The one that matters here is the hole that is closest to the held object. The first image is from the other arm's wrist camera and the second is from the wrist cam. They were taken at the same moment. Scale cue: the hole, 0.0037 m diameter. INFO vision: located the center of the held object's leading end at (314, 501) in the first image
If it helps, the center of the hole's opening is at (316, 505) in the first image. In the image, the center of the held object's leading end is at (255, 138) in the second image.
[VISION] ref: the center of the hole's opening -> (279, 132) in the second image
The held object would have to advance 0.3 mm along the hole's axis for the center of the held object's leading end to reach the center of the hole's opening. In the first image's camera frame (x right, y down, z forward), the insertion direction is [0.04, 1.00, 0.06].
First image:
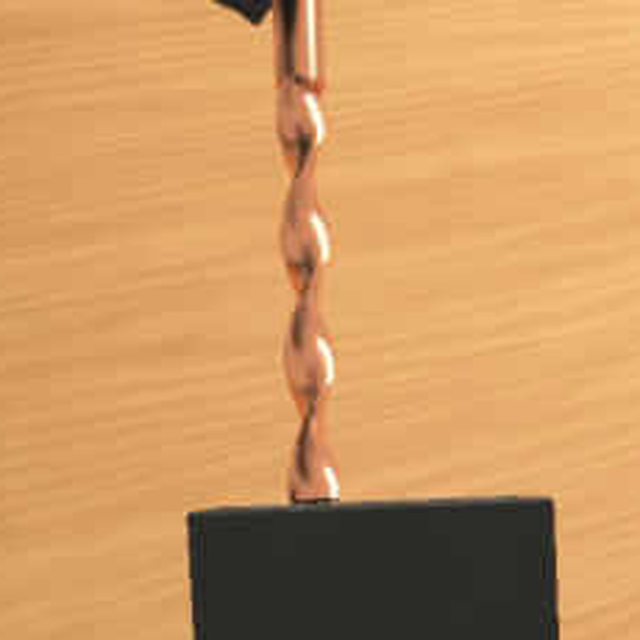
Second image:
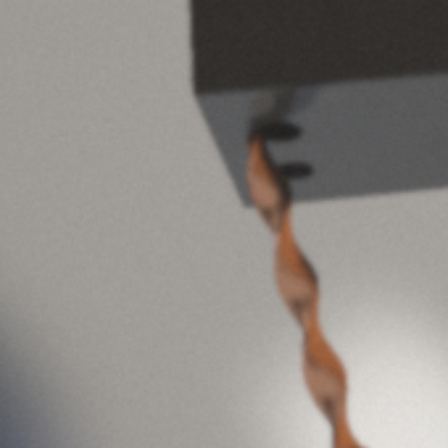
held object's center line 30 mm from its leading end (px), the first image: (299, 64)
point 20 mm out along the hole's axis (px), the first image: (300, 198)
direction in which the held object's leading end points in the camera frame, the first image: [0.06, 0.99, -0.14]
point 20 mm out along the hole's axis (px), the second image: (294, 360)
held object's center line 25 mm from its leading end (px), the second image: (337, 415)
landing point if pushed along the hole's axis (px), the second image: (255, 134)
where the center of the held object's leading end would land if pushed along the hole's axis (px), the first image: (315, 506)

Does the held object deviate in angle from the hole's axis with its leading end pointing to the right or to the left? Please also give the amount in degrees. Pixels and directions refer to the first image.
left, 0.8°

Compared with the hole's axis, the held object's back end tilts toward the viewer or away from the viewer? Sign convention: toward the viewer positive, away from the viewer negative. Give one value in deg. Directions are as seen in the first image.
-11.4

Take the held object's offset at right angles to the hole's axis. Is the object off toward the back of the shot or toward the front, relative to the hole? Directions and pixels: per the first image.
Toward the front

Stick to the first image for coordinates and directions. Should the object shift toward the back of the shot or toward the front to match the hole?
Toward the back
